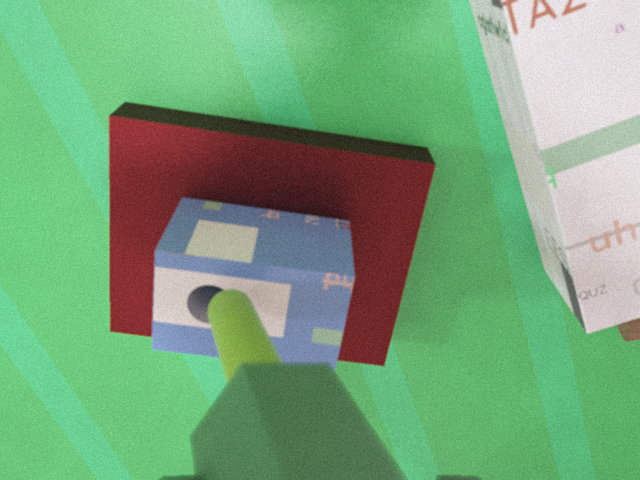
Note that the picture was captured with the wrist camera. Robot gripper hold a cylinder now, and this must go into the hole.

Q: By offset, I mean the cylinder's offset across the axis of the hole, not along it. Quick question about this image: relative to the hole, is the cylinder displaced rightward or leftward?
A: It's displaced rightward.

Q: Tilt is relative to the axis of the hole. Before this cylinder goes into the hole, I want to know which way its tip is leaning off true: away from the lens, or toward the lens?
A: Away from the lens

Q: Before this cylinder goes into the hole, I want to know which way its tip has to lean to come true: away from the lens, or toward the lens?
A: Toward the lens

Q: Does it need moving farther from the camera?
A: Yes.

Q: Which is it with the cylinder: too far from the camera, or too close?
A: Too close to the camera, 2.8 mm.

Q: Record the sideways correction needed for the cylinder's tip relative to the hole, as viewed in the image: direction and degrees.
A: Right, 11°

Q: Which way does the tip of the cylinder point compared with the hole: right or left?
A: Left

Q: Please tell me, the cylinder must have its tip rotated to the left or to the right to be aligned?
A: To the right.
